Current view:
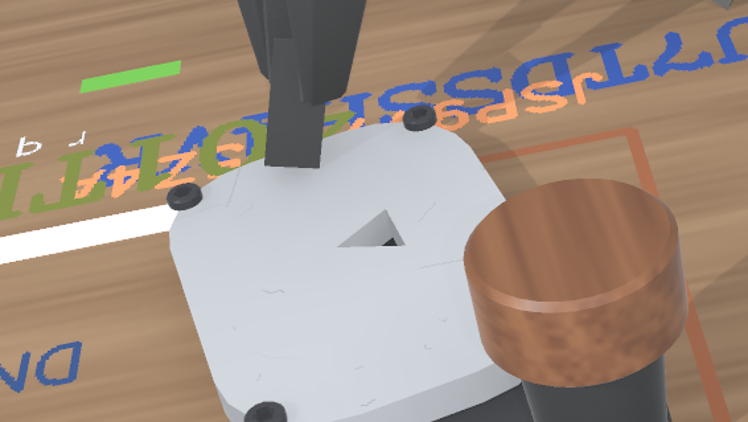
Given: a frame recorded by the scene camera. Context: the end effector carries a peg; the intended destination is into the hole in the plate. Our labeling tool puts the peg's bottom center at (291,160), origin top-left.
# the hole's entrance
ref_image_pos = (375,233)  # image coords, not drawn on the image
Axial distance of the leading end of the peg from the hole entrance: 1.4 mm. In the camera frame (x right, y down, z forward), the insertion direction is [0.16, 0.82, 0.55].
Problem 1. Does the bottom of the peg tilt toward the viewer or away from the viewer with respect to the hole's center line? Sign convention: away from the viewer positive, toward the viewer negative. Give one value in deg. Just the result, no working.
-1.0
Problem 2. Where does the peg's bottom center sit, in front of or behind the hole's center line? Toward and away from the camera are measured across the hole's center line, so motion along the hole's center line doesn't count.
behind
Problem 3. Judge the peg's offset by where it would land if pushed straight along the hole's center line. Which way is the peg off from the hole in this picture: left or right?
left
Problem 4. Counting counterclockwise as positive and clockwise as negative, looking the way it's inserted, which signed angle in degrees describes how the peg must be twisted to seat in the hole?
-18.7°
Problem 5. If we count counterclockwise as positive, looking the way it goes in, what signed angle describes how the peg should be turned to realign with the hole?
-18.7°
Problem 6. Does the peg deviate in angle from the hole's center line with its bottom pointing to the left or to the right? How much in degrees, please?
18.0 deg left
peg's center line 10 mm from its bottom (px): (295,112)
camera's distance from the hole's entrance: 29.7 cm
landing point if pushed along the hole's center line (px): (293,166)
